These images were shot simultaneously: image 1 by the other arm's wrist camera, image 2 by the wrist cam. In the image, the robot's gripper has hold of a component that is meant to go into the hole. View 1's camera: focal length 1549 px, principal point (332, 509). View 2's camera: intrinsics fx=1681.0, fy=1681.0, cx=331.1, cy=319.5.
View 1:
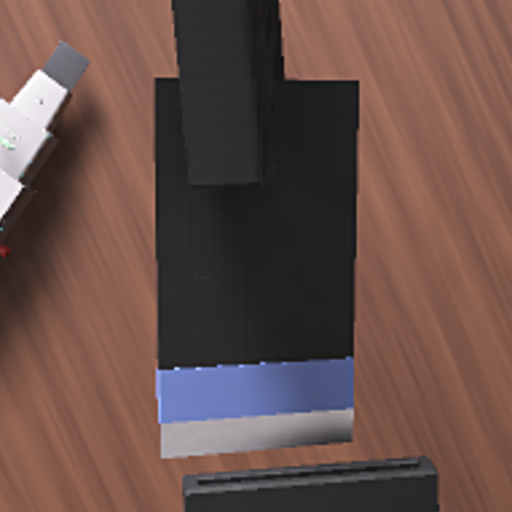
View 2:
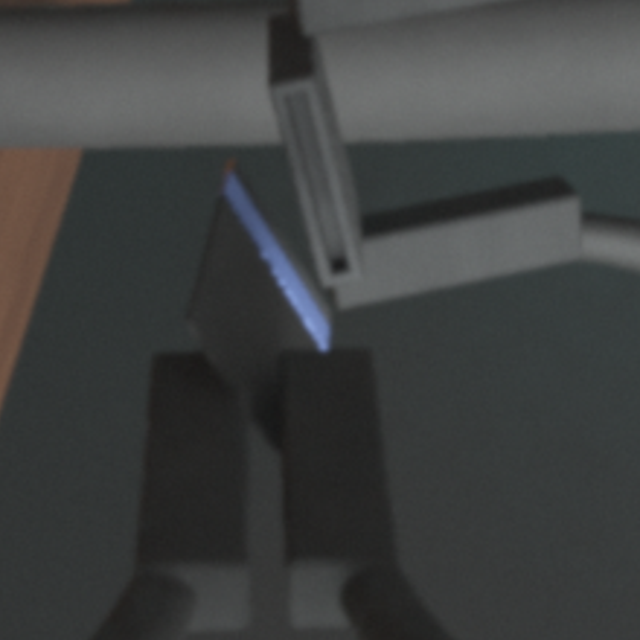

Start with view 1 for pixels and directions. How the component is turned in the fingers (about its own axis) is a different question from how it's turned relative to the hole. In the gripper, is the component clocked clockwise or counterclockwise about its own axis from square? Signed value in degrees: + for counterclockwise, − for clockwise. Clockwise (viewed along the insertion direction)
29
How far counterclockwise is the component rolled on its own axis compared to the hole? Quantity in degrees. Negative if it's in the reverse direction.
17
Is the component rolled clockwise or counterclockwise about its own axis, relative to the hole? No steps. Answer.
Counterclockwise
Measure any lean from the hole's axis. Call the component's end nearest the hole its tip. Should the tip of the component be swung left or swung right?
It should be swung right.
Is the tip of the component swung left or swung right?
It's swung left.
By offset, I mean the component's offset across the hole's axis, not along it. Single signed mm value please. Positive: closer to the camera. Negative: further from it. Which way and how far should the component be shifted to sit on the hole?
5.6
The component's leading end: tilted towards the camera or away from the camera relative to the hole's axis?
Towards
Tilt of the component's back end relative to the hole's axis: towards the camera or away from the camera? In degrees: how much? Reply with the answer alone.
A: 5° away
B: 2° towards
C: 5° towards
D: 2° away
A
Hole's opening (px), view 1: (309, 472)
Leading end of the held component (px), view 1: (257, 449)
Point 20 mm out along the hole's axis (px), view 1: (301, 296)
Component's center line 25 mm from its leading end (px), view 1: (258, 229)
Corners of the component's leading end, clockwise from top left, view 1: (158, 456), (348, 440), (352, 442), (161, 458)
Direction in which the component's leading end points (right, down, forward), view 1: [-0.02, 0.96, 0.27]
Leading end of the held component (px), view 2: (280, 238)
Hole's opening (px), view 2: (318, 186)
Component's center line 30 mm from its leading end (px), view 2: (258, 358)
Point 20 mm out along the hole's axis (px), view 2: (323, 266)
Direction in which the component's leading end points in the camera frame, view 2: [0.05, -0.47, 0.88]
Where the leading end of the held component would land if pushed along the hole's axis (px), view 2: (280, 234)
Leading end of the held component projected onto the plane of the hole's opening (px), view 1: (258, 459)
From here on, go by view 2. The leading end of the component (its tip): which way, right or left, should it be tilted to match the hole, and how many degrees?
Left, 5°
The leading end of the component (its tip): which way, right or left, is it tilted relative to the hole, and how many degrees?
Right, 5°
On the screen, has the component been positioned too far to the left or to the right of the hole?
It has been positioned too far to the left.
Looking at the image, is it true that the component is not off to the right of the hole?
Yes
